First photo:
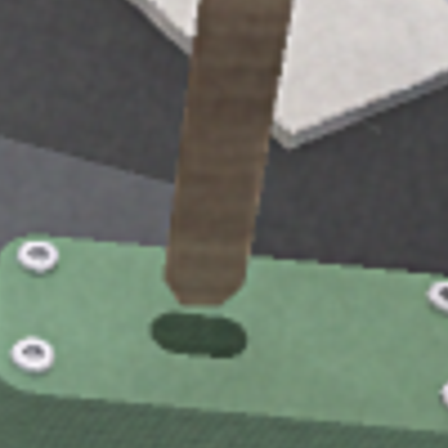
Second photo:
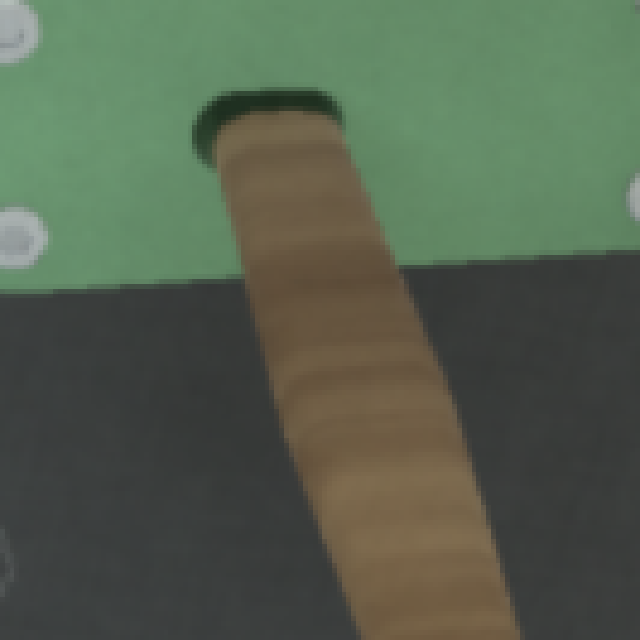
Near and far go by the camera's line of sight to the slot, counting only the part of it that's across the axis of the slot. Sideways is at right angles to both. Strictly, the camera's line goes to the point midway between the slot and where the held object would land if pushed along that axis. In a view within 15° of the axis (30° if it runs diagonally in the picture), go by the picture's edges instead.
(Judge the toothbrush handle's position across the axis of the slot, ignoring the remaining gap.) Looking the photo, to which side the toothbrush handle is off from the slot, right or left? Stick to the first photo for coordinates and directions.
Left
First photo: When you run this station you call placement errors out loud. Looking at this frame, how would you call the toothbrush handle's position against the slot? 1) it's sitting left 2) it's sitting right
1
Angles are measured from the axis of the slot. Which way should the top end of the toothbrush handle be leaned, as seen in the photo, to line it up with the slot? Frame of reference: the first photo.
Right
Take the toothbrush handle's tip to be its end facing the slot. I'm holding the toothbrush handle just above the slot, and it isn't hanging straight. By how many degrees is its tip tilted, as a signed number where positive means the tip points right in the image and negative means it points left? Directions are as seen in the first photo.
3°
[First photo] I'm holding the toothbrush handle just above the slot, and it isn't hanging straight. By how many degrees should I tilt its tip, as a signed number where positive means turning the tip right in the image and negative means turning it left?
-3°
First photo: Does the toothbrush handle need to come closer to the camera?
Yes.
